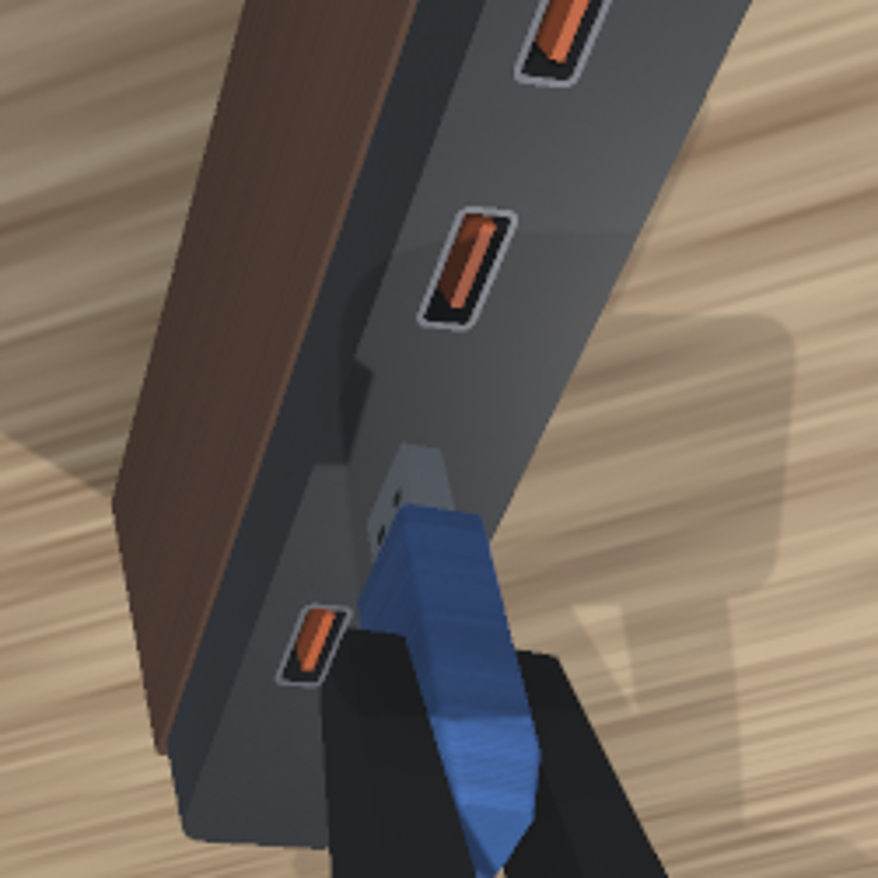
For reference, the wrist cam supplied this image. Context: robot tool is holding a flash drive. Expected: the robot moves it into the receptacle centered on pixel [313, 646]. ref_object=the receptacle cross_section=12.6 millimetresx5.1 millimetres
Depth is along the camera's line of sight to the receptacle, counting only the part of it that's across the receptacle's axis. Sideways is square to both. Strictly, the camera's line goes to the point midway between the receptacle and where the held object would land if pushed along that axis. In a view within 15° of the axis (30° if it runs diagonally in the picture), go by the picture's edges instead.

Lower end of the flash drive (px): (402, 486)
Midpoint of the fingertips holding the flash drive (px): (434, 664)
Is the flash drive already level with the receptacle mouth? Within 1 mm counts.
No
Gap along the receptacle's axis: 6 mm
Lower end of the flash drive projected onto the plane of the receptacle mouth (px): (390, 456)
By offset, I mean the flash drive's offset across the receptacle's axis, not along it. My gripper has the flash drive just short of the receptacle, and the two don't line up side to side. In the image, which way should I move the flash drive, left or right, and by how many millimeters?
Left, 16 mm
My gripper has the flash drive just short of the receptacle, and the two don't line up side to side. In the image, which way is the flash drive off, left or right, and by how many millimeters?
Right, 16 mm
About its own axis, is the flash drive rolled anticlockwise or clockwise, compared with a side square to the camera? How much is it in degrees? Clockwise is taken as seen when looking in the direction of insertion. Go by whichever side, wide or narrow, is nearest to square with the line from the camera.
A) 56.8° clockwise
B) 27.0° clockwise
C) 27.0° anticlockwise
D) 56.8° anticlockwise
B
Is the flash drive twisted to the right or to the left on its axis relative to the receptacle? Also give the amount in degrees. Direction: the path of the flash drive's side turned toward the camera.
0.7° left
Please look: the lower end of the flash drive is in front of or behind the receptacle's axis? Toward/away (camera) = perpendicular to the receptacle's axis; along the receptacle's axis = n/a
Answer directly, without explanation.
In front
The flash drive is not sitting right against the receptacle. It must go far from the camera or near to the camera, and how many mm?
Far from the camera, by 25 mm.
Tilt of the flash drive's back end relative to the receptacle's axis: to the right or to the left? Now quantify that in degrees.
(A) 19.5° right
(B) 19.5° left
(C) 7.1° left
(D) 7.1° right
C
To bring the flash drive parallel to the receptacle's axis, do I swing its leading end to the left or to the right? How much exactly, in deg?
7.1° left
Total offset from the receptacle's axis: 30 mm
